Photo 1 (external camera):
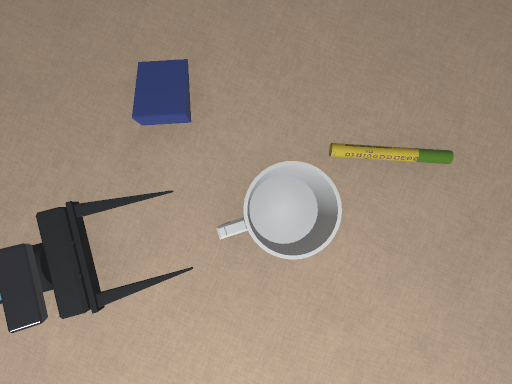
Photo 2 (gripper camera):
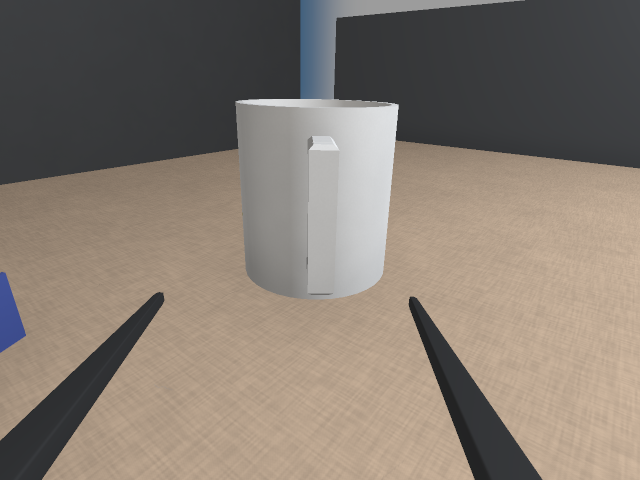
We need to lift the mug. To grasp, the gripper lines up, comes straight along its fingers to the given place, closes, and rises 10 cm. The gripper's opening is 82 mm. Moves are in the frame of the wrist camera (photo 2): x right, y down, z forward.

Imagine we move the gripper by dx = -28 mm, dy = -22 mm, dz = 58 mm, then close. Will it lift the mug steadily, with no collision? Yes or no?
No

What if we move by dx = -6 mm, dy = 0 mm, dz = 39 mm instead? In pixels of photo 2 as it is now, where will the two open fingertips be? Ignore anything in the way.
(187, 283) and (375, 286)

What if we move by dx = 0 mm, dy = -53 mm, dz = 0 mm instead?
(163, 137) and (408, 142)

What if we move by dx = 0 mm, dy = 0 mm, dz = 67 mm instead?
(217, 277) and (378, 280)

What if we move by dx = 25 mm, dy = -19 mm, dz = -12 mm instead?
(230, 238) and (500, 243)
